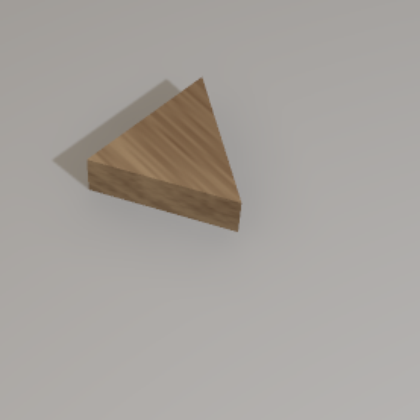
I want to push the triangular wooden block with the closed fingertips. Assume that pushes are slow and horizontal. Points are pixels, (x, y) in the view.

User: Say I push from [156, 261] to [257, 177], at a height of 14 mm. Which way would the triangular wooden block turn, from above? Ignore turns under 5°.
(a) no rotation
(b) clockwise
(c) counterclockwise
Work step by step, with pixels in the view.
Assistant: In the view, it goes mostly right.
The center of mass is at [176, 160].
The push's line passes below the center of mass.
Pushing right, below the center of mass, turns it counterclockwise.
Answer: c
